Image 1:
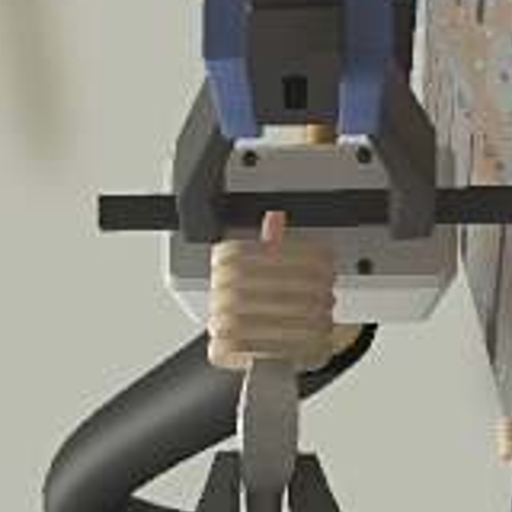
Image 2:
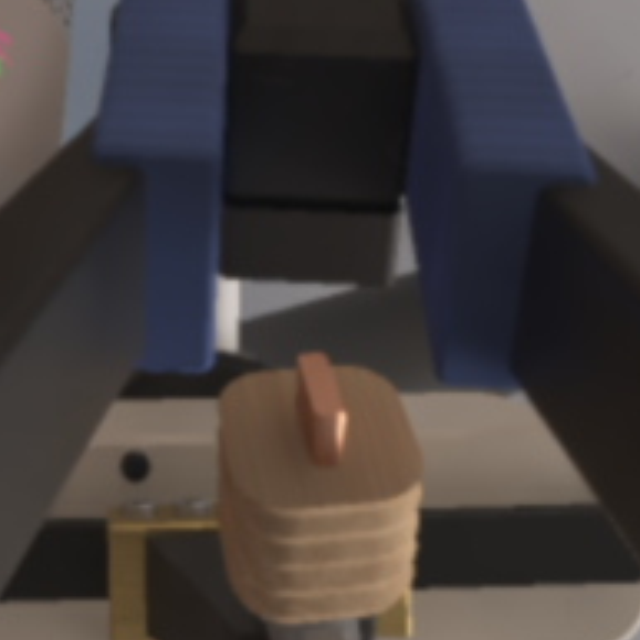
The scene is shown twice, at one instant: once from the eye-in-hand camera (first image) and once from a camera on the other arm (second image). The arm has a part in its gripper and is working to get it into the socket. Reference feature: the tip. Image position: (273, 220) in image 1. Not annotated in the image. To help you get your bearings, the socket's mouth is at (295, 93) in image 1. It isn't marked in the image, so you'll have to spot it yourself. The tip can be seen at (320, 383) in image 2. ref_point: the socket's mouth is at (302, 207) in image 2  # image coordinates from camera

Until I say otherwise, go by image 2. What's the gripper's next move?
Tilt the part's tail end 2 degrees farther from the camera, pivoting on its tip. Roll it 10 degrees counterclockwise, as seen from its tail end. Move the part 3.1 mm left and 1.5 mm closer to the camera. Then guide it straight in.
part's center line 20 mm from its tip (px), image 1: (269, 344)
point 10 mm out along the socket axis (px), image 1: (294, 150)
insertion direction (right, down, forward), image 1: [0.02, -0.99, 0.14]
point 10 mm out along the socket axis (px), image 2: (295, 292)
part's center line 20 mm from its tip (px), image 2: (312, 529)
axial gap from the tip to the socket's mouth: 22.4 mm
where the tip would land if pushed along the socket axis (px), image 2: (336, 200)
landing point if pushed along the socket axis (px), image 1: (275, 90)
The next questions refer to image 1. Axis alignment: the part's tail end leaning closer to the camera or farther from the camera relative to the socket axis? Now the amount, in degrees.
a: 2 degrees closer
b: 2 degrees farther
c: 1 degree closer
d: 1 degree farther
b
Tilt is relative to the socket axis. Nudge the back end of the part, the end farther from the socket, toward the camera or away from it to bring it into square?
Toward the camera
